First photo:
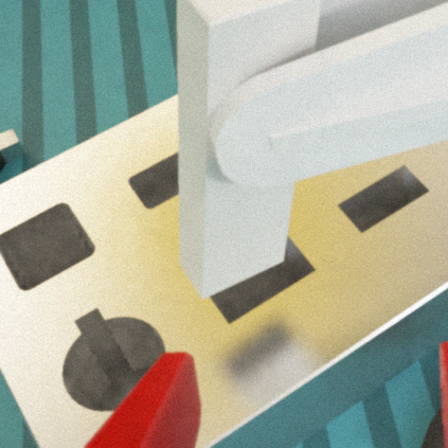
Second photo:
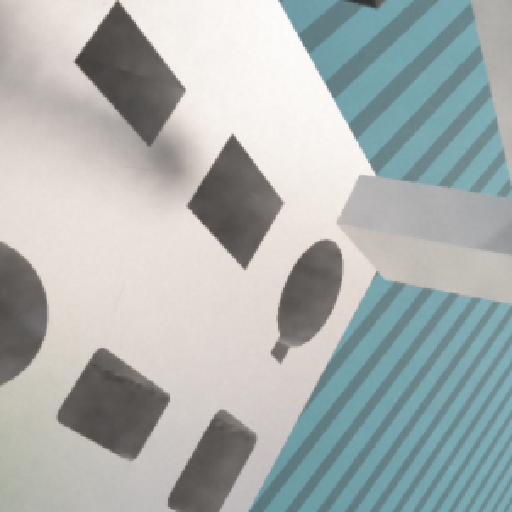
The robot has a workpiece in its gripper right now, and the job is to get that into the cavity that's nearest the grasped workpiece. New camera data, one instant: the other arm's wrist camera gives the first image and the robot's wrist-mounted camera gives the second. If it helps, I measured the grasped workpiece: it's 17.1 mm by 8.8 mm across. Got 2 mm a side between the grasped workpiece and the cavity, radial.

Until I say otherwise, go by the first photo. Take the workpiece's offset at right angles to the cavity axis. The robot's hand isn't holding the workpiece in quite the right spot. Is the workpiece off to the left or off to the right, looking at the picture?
It's off to the left.

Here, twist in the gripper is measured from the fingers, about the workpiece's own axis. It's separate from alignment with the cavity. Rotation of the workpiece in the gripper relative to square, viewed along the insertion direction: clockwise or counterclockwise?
Counterclockwise

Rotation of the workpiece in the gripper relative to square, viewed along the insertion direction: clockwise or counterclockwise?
Counterclockwise

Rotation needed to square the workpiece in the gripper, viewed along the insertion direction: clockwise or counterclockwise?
Clockwise

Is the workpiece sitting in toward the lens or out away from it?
in

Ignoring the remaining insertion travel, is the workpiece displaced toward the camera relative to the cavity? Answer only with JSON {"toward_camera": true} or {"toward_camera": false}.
{"toward_camera": true}

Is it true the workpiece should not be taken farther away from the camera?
No

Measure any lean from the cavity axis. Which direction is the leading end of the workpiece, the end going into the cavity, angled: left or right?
left

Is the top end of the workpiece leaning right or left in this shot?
Right.

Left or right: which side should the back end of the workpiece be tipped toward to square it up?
Left
